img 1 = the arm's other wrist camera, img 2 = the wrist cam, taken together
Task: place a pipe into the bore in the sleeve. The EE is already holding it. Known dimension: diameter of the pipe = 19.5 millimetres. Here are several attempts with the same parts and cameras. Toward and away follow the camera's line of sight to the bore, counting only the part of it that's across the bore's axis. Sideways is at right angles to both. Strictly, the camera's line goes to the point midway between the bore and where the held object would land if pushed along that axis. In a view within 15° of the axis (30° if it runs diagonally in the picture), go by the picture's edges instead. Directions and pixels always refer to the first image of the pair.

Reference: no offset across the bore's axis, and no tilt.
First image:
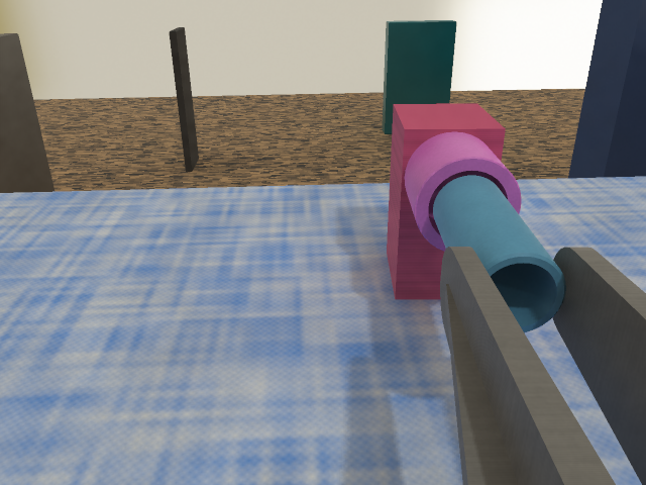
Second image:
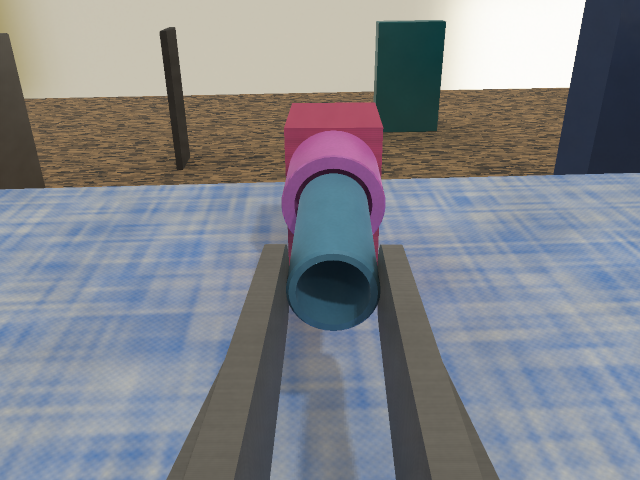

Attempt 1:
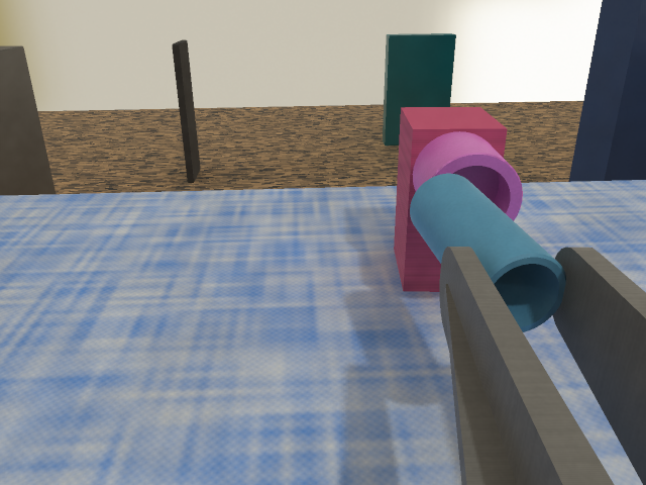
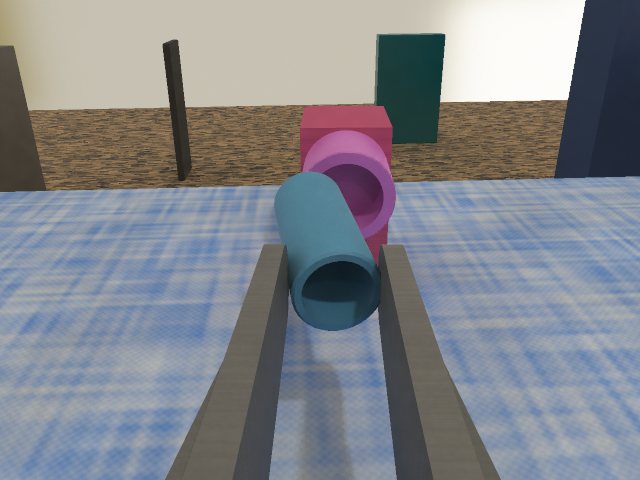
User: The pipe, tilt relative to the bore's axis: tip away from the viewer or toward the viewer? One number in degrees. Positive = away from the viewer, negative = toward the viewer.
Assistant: -7.4
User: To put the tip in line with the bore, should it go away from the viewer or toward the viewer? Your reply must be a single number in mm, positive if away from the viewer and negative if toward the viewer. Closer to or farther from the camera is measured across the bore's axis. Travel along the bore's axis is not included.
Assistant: +8.4
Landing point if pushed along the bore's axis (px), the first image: [436, 191]
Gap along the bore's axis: 12.3 mm

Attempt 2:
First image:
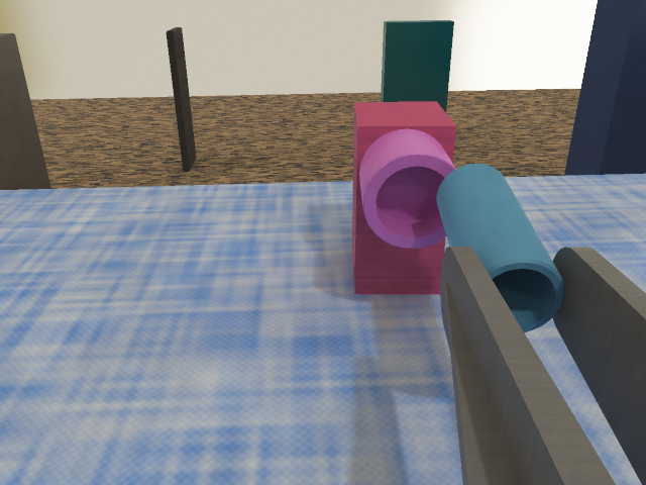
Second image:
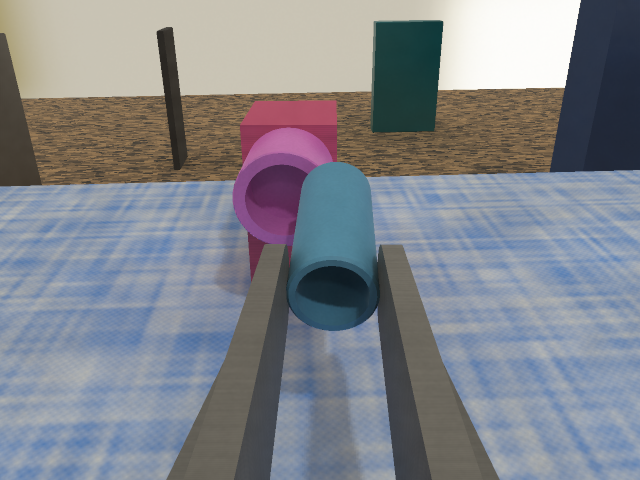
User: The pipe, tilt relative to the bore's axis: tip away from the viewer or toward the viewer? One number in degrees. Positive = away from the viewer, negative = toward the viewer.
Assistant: -4.6
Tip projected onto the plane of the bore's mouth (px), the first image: [469, 191]
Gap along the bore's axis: 3.5 mm

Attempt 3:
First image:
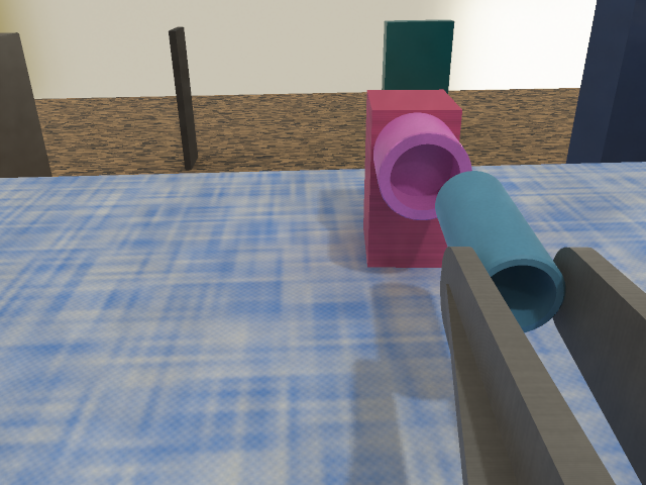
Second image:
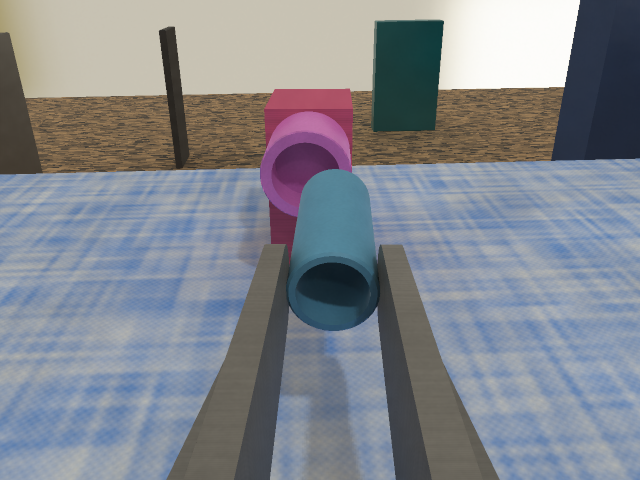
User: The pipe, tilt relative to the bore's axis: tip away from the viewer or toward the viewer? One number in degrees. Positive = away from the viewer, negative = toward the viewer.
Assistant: -1.5
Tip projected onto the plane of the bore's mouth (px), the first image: [454, 177]
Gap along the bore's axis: 22.3 mm

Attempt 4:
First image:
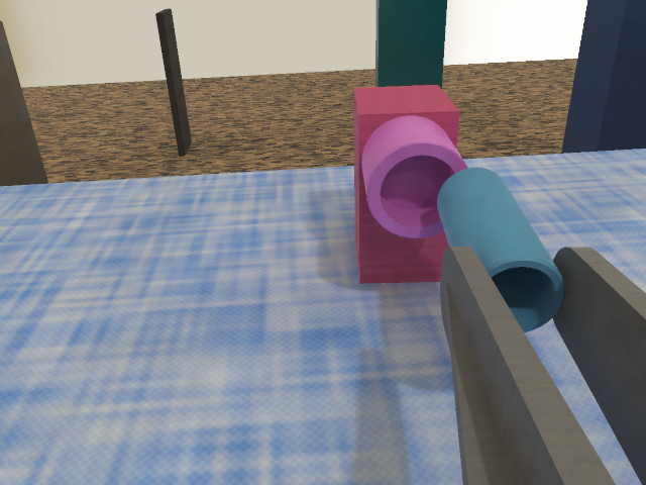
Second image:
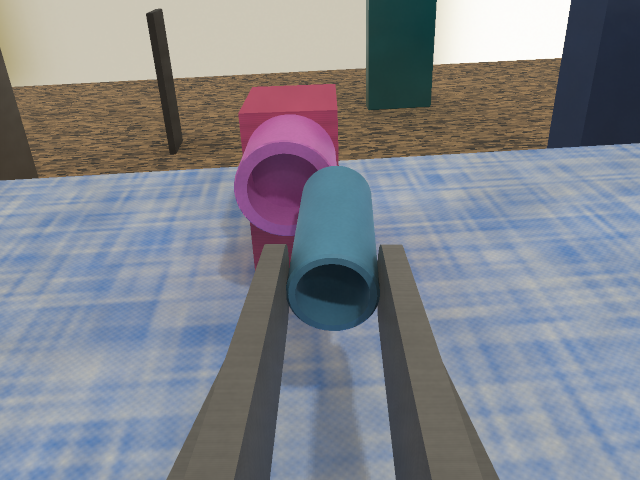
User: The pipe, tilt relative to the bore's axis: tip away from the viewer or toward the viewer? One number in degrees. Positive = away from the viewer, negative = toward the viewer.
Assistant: -0.3
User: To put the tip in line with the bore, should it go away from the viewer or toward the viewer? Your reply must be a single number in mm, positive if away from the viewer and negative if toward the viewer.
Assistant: -8.0
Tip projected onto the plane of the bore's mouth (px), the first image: [470, 196]
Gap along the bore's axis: 2.3 mm
